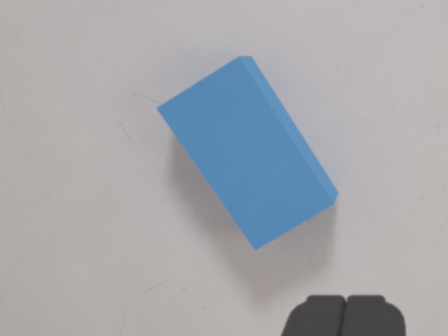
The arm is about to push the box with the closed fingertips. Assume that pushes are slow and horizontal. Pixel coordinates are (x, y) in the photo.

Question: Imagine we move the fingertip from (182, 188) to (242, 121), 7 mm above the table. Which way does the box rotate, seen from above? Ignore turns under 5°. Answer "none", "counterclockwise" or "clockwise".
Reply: clockwise
